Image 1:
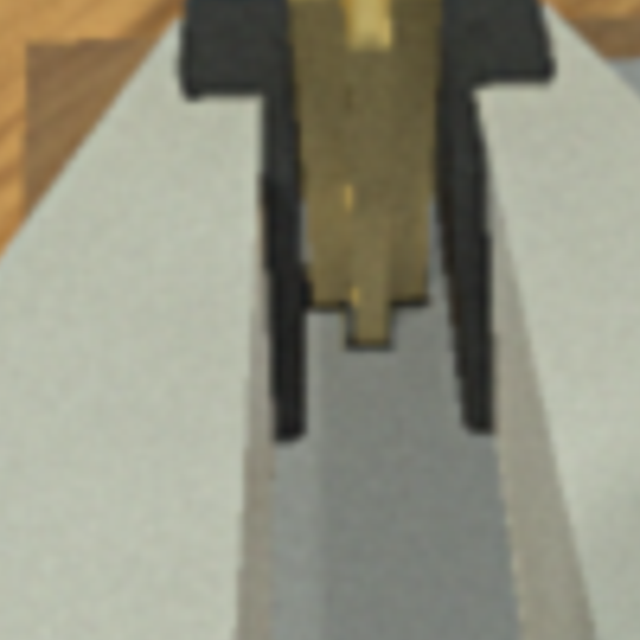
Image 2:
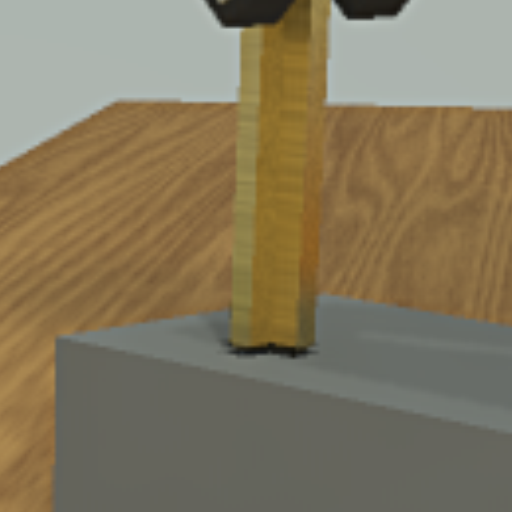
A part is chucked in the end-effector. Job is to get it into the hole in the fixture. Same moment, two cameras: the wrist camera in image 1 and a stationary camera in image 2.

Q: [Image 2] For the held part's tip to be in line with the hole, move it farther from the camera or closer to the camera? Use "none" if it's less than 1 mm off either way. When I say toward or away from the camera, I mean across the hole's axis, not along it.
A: none
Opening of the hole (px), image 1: (366, 283)
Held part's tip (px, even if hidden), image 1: (368, 286)
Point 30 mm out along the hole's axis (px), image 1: (364, 147)
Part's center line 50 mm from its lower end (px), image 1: (365, 33)
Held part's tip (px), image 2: (271, 345)
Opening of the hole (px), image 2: (267, 347)
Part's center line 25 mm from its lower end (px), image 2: (283, 56)
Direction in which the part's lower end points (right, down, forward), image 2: [0.00, 0.95, 0.32]
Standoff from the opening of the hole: 0.2 mm
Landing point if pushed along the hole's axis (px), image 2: (271, 347)
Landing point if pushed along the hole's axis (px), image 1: (368, 287)
